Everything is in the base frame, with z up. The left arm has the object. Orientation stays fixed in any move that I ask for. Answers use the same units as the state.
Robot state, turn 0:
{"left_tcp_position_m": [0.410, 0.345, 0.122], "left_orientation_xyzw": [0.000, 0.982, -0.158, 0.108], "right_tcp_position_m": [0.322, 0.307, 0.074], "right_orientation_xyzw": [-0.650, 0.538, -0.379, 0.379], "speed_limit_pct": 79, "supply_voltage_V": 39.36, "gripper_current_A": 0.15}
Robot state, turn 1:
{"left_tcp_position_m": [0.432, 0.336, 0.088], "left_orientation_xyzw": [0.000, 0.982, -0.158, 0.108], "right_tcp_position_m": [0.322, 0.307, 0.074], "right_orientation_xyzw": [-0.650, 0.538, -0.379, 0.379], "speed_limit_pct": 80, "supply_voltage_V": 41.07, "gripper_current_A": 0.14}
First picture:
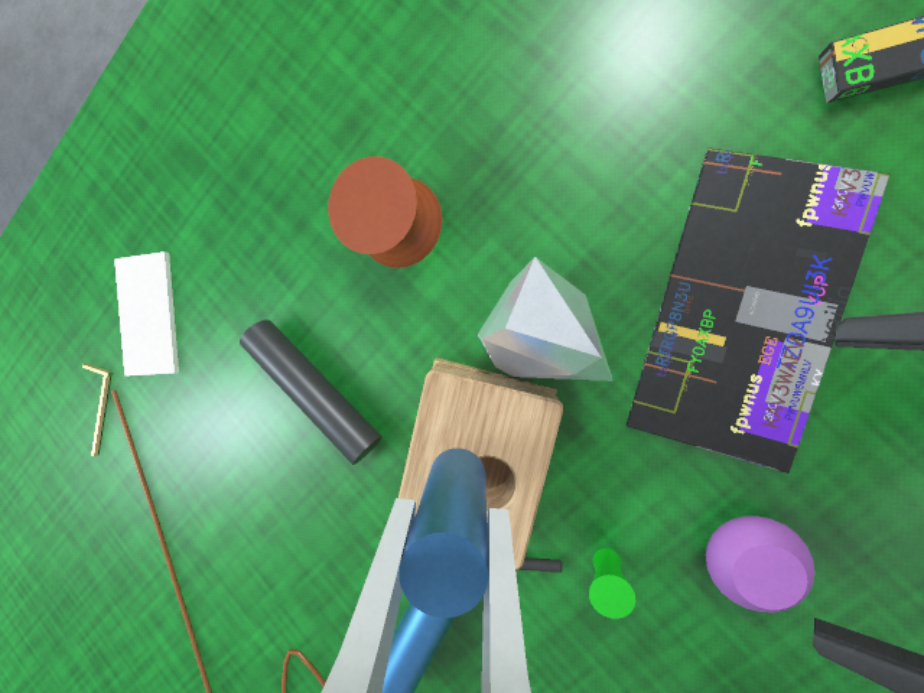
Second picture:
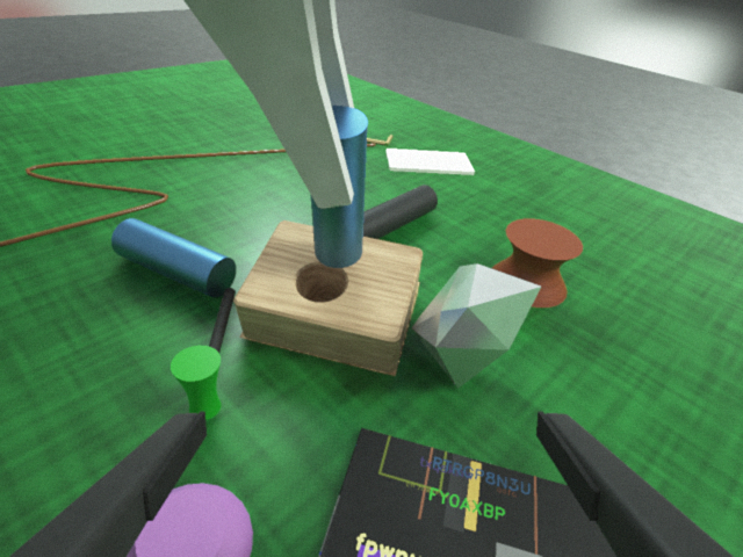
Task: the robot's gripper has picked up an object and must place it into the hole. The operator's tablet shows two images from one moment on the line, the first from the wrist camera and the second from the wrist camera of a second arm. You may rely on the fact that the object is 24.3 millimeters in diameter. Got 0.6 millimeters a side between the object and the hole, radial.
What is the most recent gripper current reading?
0.14 A
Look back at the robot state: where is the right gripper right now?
[0.322, 0.307, 0.074]
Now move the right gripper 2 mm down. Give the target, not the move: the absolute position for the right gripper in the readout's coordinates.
[0.322, 0.307, 0.072]
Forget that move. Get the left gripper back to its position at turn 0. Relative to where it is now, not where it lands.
[-0.022, 0.009, 0.034]
